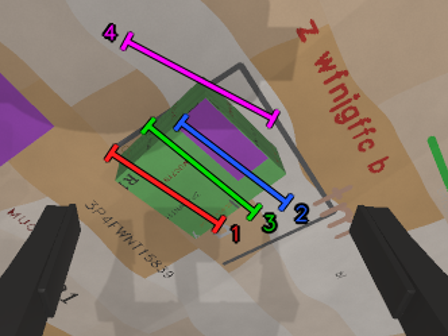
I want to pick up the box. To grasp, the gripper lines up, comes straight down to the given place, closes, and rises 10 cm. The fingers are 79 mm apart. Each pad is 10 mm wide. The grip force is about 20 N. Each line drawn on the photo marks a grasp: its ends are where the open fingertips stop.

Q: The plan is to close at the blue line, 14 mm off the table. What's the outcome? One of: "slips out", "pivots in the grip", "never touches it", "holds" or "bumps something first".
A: bumps something first
